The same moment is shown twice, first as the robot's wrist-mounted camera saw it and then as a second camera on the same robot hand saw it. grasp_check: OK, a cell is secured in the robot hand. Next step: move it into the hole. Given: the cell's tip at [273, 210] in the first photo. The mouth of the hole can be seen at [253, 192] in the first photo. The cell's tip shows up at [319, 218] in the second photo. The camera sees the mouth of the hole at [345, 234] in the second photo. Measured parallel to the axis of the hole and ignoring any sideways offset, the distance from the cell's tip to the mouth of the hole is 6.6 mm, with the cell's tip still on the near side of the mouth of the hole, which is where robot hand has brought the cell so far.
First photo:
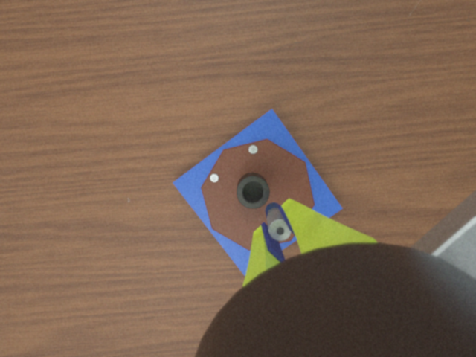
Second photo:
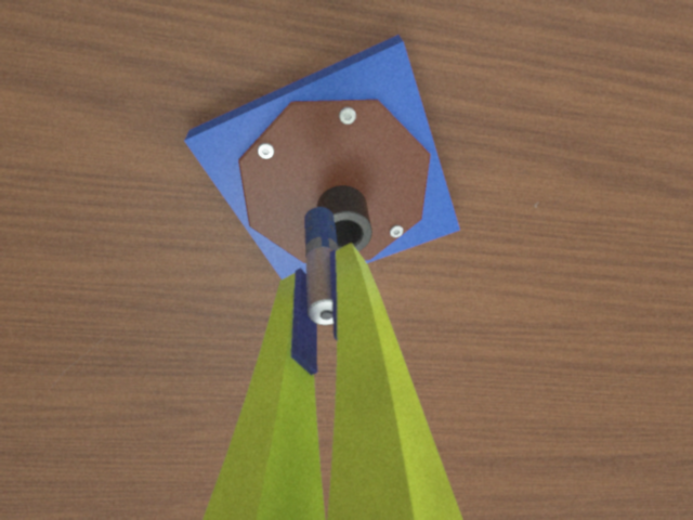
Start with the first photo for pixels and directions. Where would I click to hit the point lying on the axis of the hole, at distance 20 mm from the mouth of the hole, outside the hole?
[254, 199]

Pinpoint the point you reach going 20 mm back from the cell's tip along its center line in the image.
[276, 218]

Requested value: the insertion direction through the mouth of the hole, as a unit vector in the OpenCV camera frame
[0.02, -0.14, 0.99]

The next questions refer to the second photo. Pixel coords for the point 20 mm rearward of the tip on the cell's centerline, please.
[322, 256]

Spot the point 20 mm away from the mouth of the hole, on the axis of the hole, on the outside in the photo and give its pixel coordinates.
[349, 269]

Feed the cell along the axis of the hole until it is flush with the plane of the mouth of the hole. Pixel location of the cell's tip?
[318, 208]

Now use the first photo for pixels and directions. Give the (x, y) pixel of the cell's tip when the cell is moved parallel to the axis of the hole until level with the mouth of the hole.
[272, 208]

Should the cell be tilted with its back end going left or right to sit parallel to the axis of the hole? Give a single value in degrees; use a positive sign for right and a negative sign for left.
1.7

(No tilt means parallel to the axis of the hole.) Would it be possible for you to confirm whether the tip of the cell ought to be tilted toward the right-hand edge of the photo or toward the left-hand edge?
It ought to be tilted toward the left-hand edge.

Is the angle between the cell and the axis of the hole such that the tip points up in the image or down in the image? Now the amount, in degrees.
2.0 deg down

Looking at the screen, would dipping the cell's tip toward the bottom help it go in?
No

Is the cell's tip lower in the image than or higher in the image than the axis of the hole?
lower
